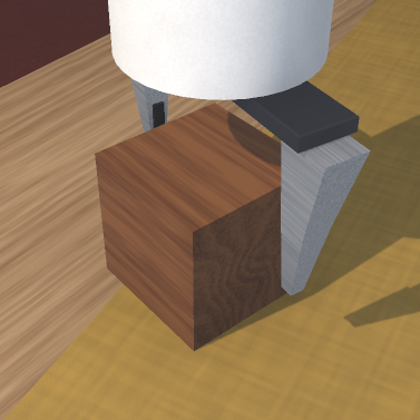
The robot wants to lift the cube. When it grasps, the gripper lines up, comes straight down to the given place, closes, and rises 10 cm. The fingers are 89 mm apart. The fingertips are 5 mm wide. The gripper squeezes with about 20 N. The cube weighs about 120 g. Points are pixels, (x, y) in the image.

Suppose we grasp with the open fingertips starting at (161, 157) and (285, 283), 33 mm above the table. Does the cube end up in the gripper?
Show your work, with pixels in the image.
Way in: clear.
The fingers overlap it by 25 mm from their tips.
Width at the pads: 58 mm
Once gripped, the pads press on it about 5° from head-on.
Weight: about 120 g
Center of mass: (204, 220), 4 mm horizontally from the middle of where it's gripped
The pads can hold that.
Answer: Yes
